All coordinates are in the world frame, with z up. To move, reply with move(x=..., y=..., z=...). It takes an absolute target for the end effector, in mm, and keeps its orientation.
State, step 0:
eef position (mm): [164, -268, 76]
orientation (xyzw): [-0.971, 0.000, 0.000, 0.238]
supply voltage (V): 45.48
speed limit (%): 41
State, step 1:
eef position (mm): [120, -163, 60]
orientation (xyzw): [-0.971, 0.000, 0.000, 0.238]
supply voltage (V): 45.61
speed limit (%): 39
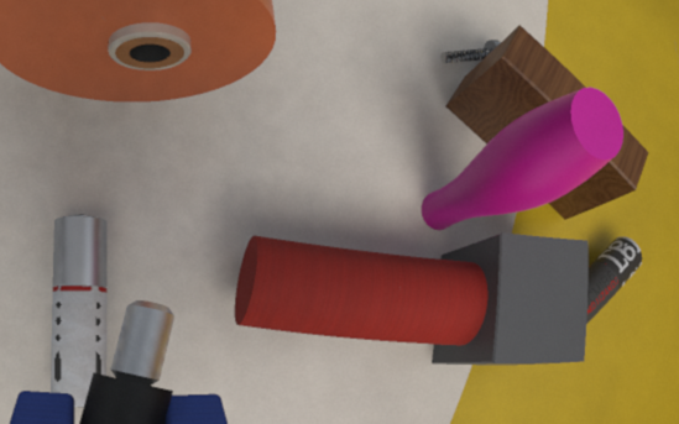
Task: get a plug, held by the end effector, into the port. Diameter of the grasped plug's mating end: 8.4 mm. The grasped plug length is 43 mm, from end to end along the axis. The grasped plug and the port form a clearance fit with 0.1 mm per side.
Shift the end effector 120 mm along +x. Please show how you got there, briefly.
Now at [120, -163, 60]
Move by [120, 0, 0]
x: 120 + 120 = 240
y: -163 + 0 = -163
z: 60 + 0 = 60
So: move(x=240, y=-163, z=60)
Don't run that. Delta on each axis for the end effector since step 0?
[-44, 105, -16]
